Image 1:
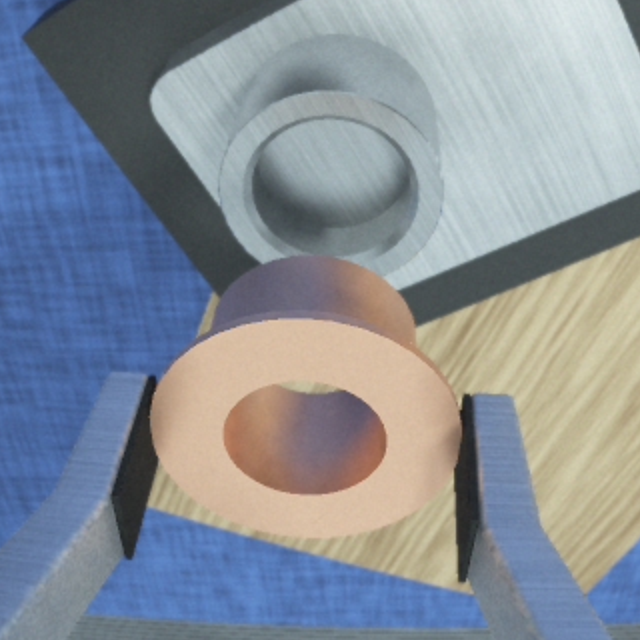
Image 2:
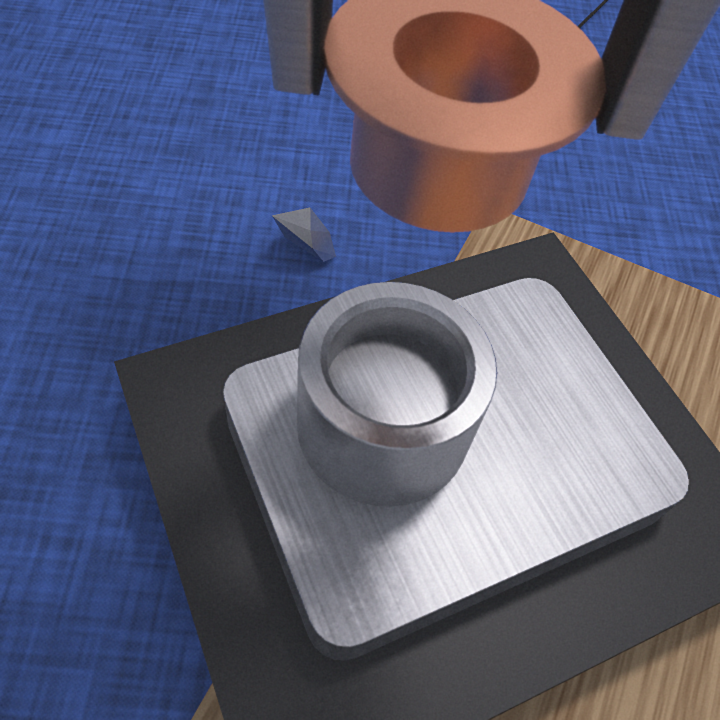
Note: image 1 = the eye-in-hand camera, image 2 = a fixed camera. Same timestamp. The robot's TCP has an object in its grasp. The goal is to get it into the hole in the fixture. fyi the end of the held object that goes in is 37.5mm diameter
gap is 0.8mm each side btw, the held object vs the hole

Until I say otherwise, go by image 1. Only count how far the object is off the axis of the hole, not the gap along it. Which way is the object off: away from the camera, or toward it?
toward

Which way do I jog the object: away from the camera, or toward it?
away
